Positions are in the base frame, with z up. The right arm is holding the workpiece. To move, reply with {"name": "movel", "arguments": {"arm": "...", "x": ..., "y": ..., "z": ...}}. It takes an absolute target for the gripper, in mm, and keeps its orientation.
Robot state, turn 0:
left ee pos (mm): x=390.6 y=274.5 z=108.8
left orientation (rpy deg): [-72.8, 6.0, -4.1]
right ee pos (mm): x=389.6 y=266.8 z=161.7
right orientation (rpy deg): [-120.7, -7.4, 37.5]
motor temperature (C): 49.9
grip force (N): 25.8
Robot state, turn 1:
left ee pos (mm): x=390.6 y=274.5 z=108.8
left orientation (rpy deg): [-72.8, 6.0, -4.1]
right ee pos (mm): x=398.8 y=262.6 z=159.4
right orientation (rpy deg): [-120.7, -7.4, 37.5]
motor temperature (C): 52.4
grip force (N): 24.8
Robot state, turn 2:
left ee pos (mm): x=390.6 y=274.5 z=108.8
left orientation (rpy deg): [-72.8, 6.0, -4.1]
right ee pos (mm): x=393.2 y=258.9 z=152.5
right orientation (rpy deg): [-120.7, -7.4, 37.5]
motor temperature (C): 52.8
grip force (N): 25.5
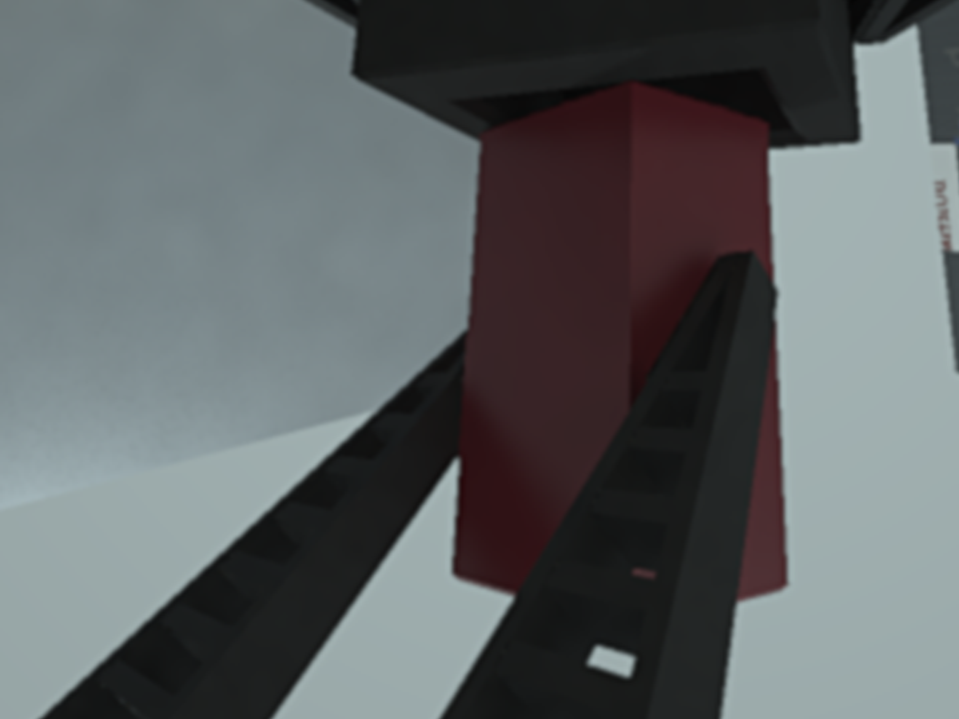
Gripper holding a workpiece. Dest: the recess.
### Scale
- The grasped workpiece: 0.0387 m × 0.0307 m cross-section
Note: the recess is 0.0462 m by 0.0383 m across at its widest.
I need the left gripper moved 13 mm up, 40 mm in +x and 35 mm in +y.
{"name": "movel", "arguments": {"arm": "left", "x": 430.6, "y": 309.5, "z": 121.8}}
